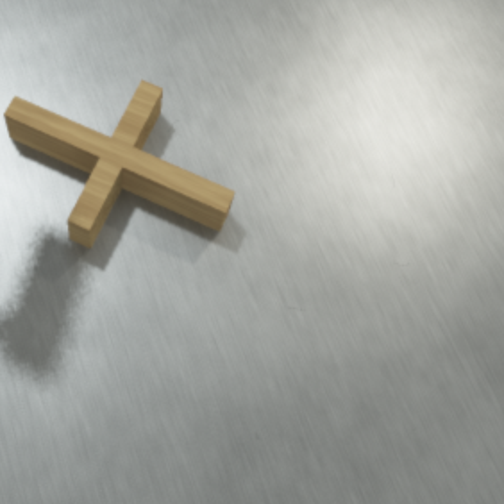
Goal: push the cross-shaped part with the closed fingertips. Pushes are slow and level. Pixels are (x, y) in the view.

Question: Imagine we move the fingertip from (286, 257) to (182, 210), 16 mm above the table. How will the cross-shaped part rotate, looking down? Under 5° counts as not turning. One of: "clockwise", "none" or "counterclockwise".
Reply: none
